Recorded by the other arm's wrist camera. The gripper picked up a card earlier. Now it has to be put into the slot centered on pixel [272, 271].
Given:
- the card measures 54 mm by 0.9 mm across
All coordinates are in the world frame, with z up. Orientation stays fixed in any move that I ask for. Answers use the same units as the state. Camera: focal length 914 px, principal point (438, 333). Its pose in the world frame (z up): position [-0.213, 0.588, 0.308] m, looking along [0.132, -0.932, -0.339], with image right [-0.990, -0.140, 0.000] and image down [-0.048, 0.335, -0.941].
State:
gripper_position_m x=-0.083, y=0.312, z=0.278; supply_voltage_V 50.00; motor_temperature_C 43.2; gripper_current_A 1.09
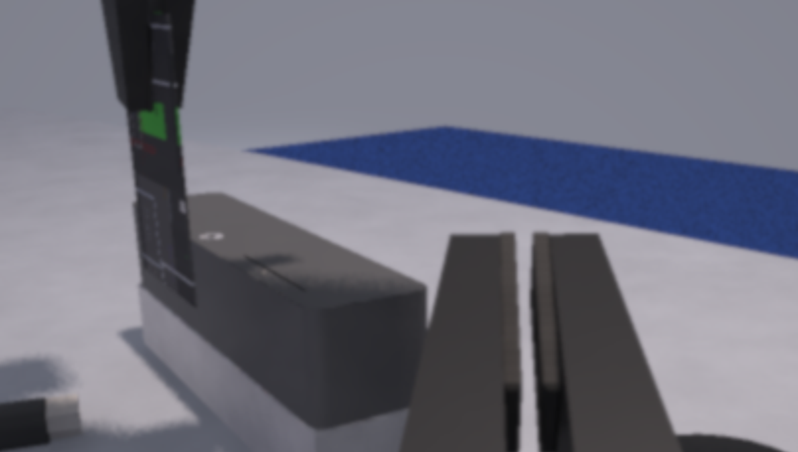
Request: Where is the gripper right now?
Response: x=-0.083, y=0.312, z=0.278
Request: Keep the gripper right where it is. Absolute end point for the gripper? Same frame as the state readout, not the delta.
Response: x=-0.083, y=0.312, z=0.278
